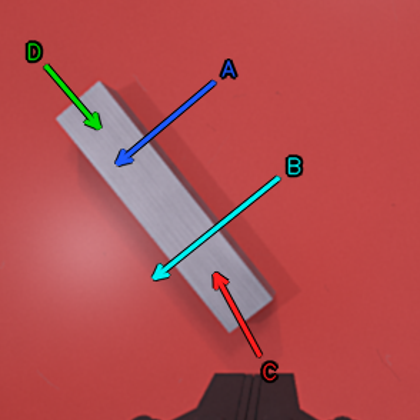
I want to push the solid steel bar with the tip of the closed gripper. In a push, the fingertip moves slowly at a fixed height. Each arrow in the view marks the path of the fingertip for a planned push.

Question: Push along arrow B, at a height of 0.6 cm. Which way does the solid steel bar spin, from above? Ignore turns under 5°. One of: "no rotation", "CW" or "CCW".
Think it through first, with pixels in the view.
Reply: The push goes from (277, 178) to (154, 277).
In the view, it goes mostly left.
The center of mass is at (172, 210).
The push's line passes below the center of mass.
Pushing left, below the center of mass, turns it clockwise.
Answer: CW
